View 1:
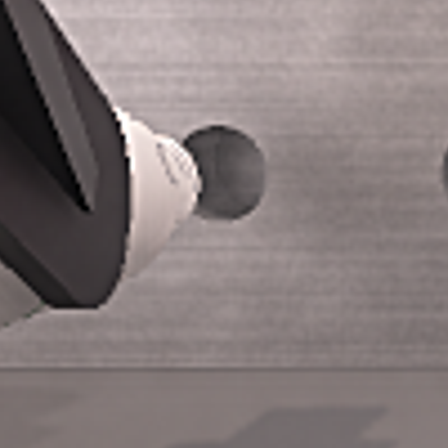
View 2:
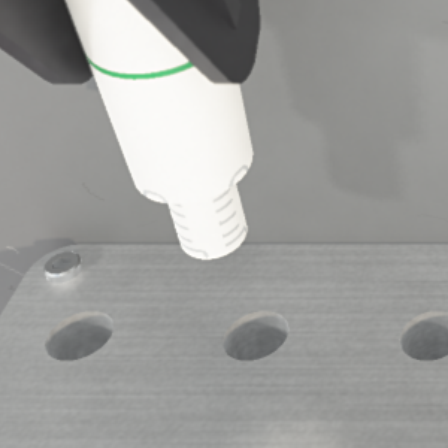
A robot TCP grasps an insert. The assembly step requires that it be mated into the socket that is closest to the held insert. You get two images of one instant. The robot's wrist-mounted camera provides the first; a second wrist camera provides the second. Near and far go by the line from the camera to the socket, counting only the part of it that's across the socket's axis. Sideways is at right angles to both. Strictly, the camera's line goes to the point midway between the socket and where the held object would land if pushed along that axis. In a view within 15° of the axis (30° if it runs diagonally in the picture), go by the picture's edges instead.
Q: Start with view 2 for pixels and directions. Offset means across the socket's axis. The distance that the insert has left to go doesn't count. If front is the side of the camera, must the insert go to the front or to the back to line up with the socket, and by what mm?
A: To the back, 0.6 mm.
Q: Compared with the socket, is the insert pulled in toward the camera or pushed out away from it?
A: Pulled in
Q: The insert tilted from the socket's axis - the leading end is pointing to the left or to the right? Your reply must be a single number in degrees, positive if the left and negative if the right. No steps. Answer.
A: 1
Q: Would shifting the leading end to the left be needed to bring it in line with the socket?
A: No
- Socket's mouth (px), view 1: (218,174)
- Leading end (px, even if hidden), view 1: (150,183)
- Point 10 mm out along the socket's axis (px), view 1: (183,184)
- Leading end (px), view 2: (214,236)
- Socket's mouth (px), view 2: (255,335)
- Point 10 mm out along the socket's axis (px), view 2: (240,286)
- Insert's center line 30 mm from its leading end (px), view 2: (162,54)
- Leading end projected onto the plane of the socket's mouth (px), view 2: (247,341)
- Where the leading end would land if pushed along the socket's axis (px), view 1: (227,161)
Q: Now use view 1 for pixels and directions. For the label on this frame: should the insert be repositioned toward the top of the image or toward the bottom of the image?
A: Bottom
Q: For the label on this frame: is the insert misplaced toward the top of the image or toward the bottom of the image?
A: Top
